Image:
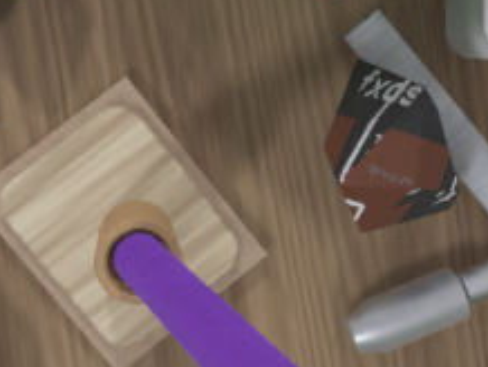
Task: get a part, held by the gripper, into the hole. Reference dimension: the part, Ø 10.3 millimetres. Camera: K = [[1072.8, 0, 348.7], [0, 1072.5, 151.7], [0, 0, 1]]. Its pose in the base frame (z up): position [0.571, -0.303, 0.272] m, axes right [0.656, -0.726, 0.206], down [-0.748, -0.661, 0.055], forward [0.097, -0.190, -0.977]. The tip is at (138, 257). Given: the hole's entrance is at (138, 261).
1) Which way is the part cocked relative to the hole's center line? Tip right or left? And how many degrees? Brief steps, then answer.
Tip at (138, 257)
50 mm back along its center line: (216, 336)
If it were straight, that would be at (143, 305)
The difference has a component of 73.6 px right
At about 6.27 px/mm, that's 73.6 / 6.27 = 11.7 mm
Its tail end leans asin(11.7 / 50) = 14° that way, so its tip points left
So: left, 14 degrees
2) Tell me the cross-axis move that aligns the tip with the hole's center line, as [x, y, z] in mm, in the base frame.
[-0.9, -0.9, 0.0]
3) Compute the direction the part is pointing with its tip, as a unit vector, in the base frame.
[-0.07, 0.26, -0.96]
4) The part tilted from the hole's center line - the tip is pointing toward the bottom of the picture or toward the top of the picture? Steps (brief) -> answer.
Tip at (138, 257)
50 mm back along its center line: (216, 336)
If it were straight, that would be at (143, 305)
The difference has a component of 37.1 px toward the bottom of the picture
At about 6.13 px/mm, that's 37.1 / 6.13 = 6.1 mm
Its tail end leans asin(6.1 / 50) = 7° that way, so its tip points toward the top of the picture
So: up
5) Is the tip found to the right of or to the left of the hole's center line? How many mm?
0.0 mm
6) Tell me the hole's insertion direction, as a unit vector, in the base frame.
[0.00, 0.00, -1.00]
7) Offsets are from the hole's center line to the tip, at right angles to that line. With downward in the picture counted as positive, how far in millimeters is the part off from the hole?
-1.2 mm
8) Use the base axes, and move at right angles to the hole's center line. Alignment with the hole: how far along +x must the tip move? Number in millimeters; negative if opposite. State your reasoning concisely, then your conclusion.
Move right ≈ 0.0 mm, along [0.67, -0.74, 0.00]
Move toward the bottom of the picture ≈ 1.2 mm, along [-0.74, -0.67, 0.00]
x: 0.0 × 0.67 + 1.2 × -0.74 = -0.9 mm
So: -0.9
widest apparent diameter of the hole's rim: 62 px
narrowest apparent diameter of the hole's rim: 60 px
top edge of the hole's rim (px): (138, 231)
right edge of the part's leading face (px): (163, 255)
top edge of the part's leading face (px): (139, 233)
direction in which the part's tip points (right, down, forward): [-0.43, -0.17, 0.89]
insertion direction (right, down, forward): [-0.21, -0.05, 0.98]
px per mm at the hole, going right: 4.9
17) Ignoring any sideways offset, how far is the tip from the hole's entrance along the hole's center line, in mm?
Can't tell exactly from nearly end-on: about 0 to 20 mm. A look from the side would settle it.
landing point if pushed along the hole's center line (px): (138, 255)
